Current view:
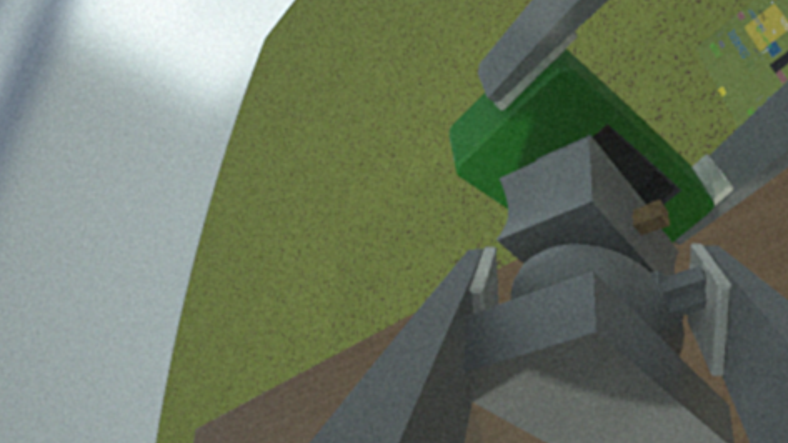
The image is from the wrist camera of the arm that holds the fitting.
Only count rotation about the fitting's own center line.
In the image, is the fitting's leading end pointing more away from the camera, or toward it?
Away
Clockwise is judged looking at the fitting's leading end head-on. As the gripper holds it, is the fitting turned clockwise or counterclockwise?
Clockwise
